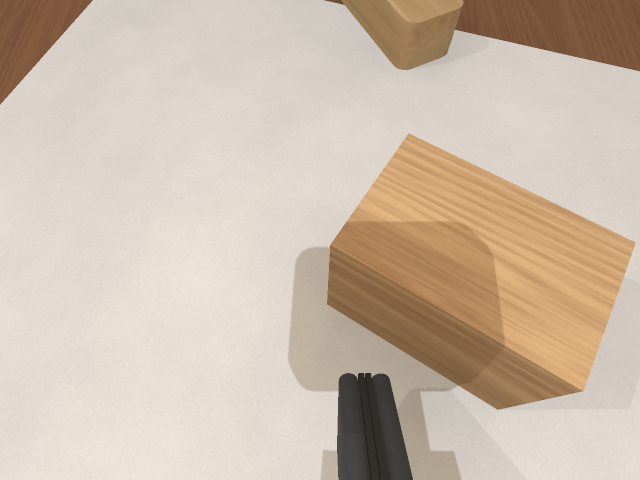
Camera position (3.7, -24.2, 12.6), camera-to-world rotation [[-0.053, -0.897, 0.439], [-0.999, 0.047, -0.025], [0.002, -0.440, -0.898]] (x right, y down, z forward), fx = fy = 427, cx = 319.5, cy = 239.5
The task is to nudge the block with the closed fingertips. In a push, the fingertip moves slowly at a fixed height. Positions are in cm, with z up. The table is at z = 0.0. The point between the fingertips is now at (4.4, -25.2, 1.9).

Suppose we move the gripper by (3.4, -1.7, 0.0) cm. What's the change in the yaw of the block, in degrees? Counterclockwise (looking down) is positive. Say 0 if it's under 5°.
-30
